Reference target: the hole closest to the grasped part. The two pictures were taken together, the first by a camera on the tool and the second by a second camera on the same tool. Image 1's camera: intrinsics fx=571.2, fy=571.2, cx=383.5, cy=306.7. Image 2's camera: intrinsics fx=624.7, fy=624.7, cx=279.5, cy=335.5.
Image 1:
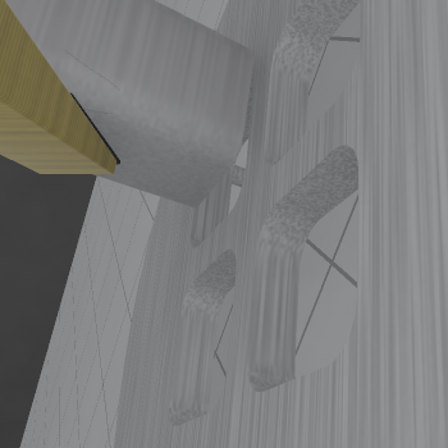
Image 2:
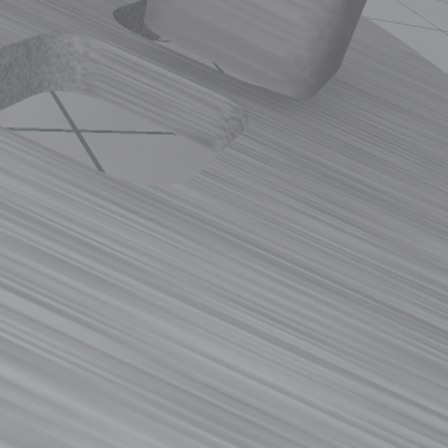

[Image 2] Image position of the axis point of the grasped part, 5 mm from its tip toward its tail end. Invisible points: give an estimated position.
[260, 8]
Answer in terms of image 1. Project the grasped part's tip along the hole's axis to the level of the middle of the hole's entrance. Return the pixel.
[229, 134]
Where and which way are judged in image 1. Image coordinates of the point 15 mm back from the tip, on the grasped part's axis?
[138, 97]
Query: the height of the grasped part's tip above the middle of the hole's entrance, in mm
1.6 mm
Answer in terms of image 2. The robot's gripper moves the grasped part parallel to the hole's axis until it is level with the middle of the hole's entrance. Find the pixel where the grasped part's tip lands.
[246, 55]
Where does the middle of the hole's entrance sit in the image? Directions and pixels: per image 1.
[219, 167]
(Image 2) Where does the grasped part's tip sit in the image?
[249, 44]
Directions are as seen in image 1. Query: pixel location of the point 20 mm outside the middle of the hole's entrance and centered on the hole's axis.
[107, 128]
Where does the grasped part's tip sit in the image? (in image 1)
[221, 131]
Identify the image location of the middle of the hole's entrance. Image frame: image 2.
[223, 36]
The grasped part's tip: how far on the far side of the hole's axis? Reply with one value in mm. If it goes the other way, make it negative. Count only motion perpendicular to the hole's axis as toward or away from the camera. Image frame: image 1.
-0.1
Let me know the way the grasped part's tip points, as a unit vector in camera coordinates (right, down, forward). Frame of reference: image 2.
[-0.33, 0.70, 0.64]
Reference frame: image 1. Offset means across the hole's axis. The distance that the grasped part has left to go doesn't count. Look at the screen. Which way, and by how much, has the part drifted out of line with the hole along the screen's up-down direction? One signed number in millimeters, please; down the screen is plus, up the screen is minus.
-6.5 mm
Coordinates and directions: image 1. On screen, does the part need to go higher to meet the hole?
No
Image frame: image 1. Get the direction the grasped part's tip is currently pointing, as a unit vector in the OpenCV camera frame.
[0.81, 0.23, 0.54]
